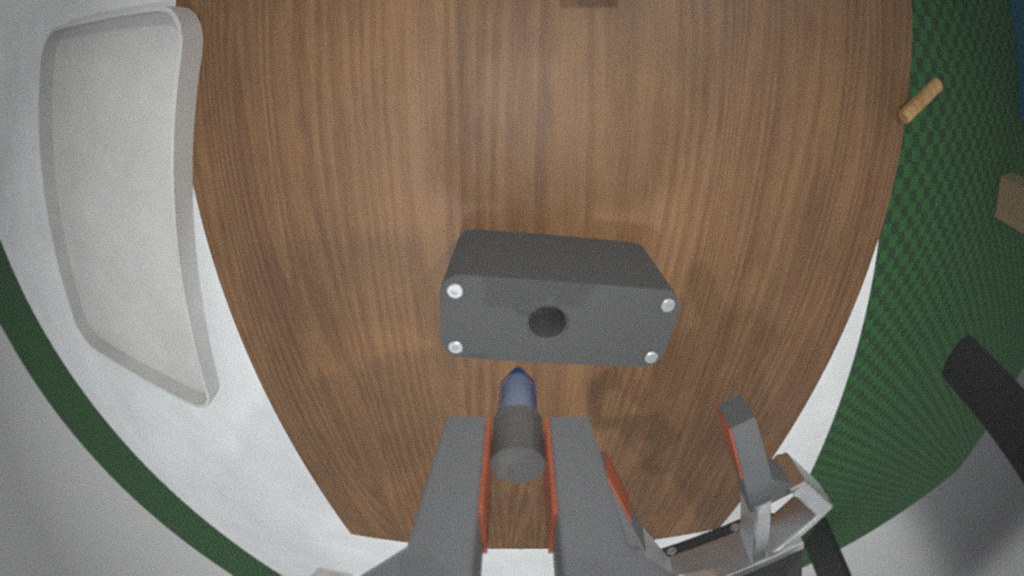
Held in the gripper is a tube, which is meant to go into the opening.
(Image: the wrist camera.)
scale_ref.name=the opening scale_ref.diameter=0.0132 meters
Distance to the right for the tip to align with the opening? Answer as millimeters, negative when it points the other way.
10
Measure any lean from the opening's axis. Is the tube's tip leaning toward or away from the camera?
It's leaning away from the camera.
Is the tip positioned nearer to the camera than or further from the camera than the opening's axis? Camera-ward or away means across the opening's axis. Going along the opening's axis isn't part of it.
Nearer
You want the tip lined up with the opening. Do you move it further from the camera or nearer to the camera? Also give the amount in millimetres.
1 mm further
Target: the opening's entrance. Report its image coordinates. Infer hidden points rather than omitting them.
[547, 324]
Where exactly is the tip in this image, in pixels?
[517, 369]
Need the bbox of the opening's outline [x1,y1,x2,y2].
[528, 307, 566, 339]
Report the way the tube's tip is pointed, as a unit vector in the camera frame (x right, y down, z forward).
[0.00, -0.39, 0.92]
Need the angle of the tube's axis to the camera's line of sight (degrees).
34
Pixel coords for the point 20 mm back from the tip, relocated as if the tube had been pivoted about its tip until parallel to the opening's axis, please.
[517, 420]
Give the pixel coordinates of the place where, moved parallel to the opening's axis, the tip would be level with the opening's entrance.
[517, 323]
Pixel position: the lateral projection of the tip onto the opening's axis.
[552, 369]
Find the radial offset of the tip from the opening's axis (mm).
10
